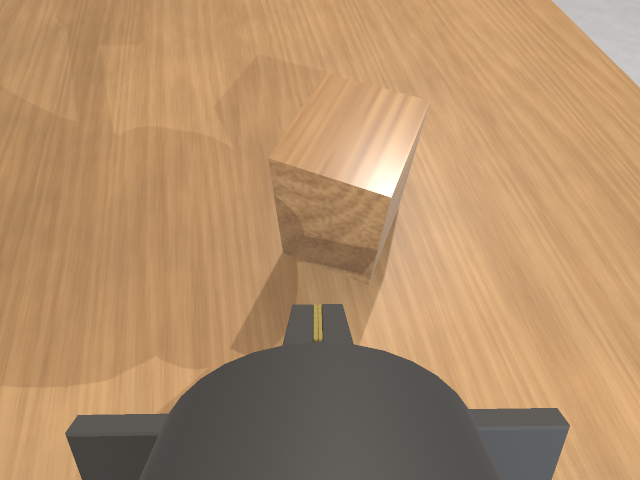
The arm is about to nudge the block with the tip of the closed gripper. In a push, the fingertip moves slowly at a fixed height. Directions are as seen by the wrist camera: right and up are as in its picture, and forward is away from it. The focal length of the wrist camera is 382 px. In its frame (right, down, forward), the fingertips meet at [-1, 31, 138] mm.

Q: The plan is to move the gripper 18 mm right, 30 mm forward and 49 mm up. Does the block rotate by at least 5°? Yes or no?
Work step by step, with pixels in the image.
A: The push goes from [317, 325] to [359, 198].
In the image, it goes mostly up.
The center of mass is at [348, 185]. Projected to the push's height, it's at [350, 165].
The push's line passes right of the center of mass.
Pushing up, right of the center of mass, turns it counterclockwise.
Answer: Yes
